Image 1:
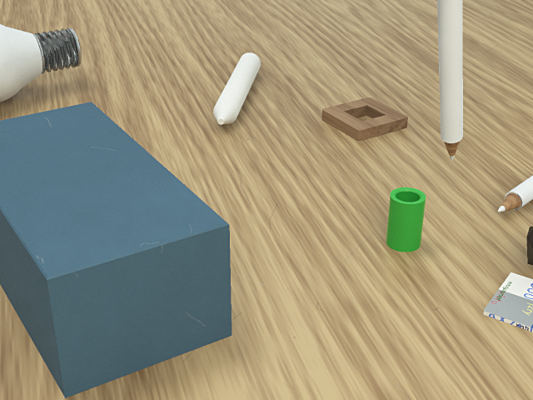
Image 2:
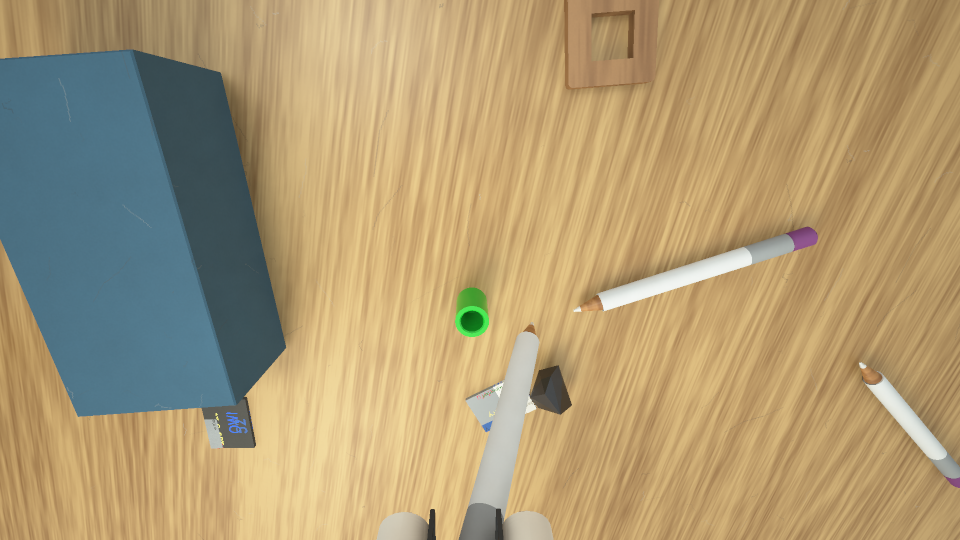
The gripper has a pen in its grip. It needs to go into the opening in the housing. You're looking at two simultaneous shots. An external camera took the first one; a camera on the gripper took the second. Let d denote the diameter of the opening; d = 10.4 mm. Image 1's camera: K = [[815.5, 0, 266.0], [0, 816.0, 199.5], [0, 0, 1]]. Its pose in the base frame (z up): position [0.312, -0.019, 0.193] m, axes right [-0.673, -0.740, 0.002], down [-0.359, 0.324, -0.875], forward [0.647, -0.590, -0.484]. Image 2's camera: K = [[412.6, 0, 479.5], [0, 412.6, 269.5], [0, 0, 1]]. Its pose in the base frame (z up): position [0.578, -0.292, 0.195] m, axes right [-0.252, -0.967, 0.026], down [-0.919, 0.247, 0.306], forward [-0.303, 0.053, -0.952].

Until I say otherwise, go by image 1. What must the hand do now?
Tilt the pen's rear end 6° right and 17° away from the camera, pivoting on its leading end. Move the pen 17.1 mm left and 19.6 mm toward the camera. Then slide it straight in.
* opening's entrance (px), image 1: (407, 195)
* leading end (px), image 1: (452, 159)
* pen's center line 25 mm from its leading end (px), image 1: (451, 115)
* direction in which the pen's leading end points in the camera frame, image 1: [0.17, 0.71, 0.68]
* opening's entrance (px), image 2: (472, 321)
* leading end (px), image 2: (532, 322)
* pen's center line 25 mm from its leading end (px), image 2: (523, 358)
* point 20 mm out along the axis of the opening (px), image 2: (472, 342)
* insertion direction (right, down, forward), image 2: [-0.03, -0.31, 0.95]
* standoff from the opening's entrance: 9.7 mm
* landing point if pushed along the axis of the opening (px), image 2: (529, 313)
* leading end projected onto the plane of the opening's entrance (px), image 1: (449, 179)

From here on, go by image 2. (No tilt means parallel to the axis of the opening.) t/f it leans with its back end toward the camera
false

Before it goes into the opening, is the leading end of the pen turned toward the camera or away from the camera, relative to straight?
toward
